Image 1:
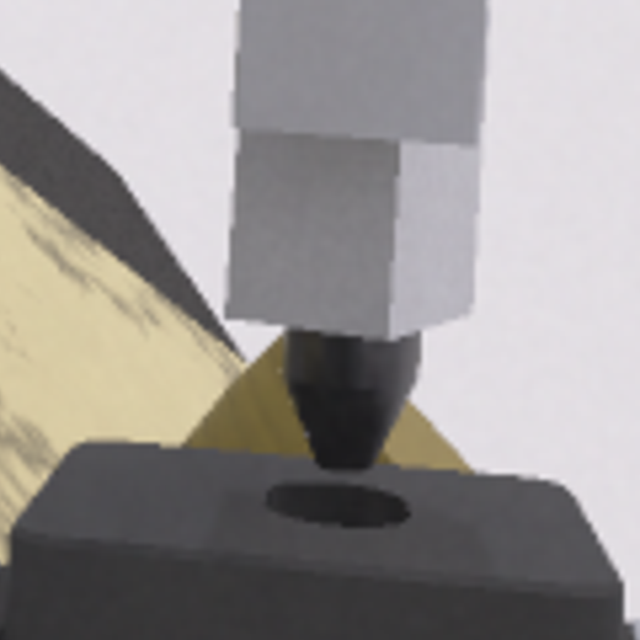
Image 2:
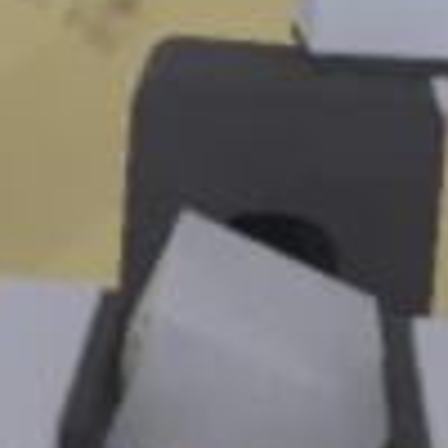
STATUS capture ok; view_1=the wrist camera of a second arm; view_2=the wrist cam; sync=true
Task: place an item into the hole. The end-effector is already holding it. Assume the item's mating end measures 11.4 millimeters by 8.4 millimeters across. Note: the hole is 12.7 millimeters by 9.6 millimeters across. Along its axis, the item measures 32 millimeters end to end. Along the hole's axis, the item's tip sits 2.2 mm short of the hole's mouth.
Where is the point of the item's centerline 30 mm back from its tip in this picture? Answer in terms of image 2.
(246, 423)
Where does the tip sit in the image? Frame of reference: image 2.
(255, 265)
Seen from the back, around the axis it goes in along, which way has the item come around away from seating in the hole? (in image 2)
Clockwise
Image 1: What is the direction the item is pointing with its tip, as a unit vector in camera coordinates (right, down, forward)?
[-0.07, 0.99, -0.09]
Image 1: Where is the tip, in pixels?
(344, 465)
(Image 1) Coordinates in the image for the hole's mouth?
(337, 503)
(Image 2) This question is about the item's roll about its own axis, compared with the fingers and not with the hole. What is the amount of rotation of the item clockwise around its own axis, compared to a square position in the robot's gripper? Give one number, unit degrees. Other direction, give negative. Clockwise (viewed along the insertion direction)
+21
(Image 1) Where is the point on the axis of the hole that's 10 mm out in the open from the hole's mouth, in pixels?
(347, 352)
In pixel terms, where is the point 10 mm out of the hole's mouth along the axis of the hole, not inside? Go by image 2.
(271, 305)
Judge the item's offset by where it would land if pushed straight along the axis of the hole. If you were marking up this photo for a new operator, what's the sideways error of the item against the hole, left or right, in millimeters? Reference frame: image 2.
Left, 1.6 mm
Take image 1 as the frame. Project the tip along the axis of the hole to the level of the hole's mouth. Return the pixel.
(342, 498)
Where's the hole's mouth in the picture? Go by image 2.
(272, 262)
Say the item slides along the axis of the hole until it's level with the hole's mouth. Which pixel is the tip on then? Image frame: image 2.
(255, 256)
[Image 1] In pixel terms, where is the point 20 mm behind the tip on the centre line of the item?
(363, 170)
